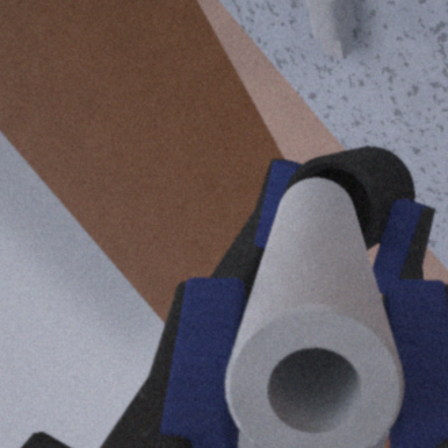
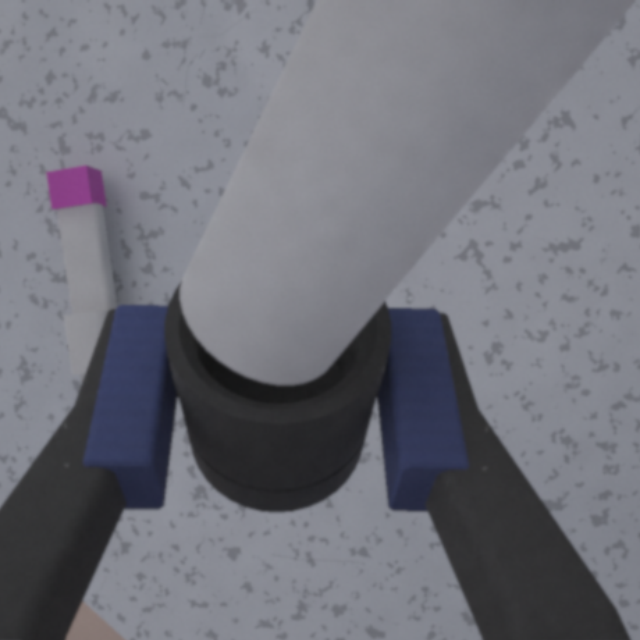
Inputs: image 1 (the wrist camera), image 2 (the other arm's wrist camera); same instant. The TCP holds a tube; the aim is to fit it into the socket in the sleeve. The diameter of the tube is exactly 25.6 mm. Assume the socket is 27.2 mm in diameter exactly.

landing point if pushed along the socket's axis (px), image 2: (263, 333)
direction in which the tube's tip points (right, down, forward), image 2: [-0.43, 0.58, 0.70]
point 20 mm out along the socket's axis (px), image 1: (304, 220)
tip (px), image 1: (316, 217)

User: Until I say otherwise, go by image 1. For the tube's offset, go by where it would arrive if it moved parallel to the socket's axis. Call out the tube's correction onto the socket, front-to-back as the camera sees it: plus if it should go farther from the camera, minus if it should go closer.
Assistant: -3 mm

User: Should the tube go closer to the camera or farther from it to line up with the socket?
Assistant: Closer
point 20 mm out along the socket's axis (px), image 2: (279, 234)

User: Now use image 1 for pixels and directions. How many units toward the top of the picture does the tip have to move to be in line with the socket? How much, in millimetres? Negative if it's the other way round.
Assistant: 0
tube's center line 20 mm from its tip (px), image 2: (325, 216)
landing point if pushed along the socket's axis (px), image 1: (323, 214)
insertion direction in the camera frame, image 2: [-0.02, 0.54, 0.84]
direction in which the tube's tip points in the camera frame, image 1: [0.01, -0.33, 0.94]
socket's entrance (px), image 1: (330, 210)
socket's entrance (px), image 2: (278, 321)
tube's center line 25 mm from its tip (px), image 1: (316, 233)
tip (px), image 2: (262, 312)

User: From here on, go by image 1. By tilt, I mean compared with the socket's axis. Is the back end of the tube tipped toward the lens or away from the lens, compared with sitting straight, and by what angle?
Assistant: Toward the lens, 23°

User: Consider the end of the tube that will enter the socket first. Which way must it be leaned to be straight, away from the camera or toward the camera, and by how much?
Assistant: Toward the camera, 23°

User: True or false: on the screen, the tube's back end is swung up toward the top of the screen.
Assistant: False

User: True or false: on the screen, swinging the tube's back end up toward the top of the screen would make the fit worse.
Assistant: False
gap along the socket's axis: 6 mm

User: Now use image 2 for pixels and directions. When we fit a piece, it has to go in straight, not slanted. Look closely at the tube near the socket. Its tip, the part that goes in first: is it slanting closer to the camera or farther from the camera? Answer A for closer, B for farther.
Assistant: A

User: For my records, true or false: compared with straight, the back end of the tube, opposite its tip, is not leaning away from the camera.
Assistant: False
